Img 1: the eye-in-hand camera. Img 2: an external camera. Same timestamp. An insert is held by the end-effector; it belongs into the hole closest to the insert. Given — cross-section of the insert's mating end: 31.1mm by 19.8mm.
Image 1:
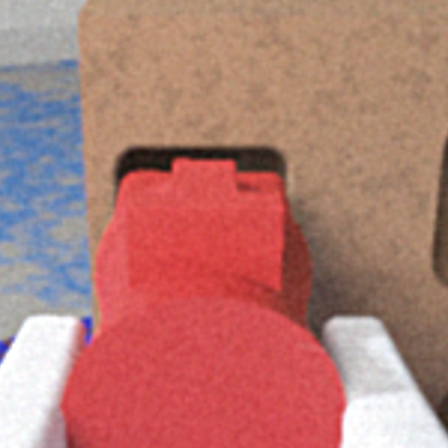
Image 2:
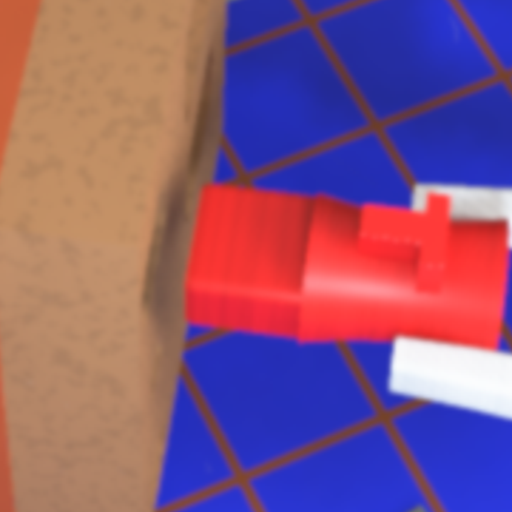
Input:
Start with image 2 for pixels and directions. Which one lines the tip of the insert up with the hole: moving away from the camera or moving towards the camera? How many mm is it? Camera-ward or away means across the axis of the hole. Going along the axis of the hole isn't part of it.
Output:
0.1 mm away
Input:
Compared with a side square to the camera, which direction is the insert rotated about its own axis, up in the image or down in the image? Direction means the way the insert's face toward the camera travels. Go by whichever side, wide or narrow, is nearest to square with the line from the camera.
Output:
Up
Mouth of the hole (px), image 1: [202, 204]
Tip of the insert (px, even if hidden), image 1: [203, 219]
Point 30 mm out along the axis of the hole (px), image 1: [202, 261]
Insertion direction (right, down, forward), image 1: [0.00, -0.44, 0.90]
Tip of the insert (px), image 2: [194, 252]
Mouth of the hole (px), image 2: [154, 248]
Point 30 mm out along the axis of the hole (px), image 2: [277, 264]
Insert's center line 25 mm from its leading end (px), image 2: [296, 265]
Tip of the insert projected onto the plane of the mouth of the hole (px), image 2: [155, 246]
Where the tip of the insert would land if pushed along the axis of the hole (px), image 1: [203, 203]
